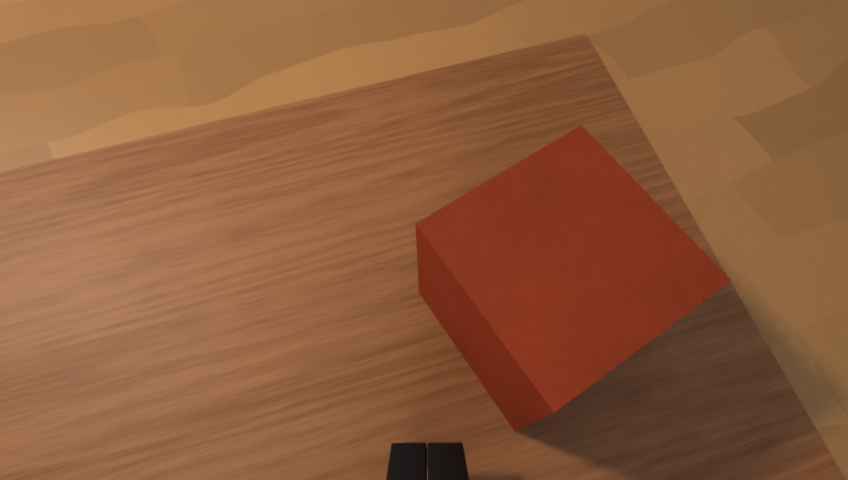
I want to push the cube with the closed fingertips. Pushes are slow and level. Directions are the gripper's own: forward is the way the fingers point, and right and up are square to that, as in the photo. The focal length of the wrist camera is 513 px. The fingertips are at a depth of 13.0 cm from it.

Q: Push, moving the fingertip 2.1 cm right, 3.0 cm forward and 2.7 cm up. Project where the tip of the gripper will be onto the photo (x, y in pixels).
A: (498, 315)

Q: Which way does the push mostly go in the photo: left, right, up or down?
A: up

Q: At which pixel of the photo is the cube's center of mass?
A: (545, 287)

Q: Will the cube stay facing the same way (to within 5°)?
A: No.

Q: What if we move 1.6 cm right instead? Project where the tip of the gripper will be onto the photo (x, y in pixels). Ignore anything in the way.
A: (490, 471)
